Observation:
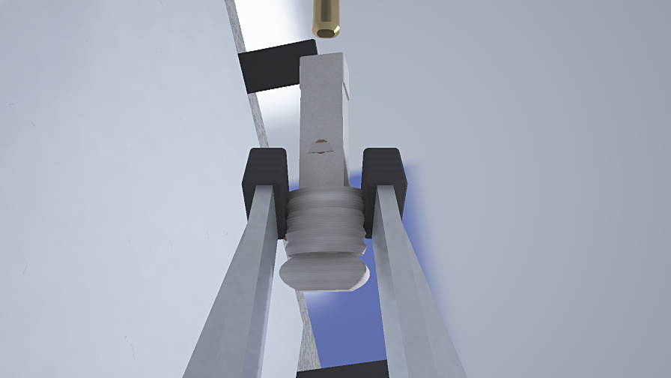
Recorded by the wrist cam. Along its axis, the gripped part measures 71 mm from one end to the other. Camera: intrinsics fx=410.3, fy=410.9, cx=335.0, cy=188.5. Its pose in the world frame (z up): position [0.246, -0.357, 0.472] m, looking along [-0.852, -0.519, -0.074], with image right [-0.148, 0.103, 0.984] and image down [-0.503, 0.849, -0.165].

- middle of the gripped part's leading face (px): (325, 64)
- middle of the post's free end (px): (325, 33)
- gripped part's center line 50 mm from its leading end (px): (325, 216)
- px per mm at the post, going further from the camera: 2.6
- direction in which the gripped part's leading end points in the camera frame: [-0.01, -0.95, 0.30]
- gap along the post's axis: 8.3 mm
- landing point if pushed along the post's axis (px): (325, 46)
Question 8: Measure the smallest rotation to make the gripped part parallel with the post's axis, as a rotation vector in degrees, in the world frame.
[1, -1, -13]
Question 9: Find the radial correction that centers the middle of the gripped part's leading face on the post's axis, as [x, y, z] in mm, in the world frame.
[5.2, 0.1, 1.0]
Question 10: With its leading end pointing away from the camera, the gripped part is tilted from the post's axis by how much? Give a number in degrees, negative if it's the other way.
-13
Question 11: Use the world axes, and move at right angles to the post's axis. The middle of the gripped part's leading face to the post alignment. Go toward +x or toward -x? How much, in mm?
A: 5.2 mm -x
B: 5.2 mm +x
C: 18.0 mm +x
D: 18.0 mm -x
B
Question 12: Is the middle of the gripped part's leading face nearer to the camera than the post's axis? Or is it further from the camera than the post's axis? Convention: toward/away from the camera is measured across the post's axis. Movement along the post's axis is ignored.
further
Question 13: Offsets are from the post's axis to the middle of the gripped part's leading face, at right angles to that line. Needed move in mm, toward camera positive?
5.3 mm
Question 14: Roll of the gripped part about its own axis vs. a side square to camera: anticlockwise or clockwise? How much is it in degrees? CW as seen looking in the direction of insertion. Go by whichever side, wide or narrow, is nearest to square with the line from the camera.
anticlockwise, 11 degrees
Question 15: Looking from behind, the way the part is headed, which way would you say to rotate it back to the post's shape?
Clockwise.
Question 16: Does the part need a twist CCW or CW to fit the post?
It needs an 11° twist CW.
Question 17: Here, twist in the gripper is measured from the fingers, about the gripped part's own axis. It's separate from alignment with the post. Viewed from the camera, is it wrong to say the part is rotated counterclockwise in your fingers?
No
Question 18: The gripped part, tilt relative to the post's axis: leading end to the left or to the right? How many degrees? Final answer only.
left, 1 degree
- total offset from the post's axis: 5.3 mm
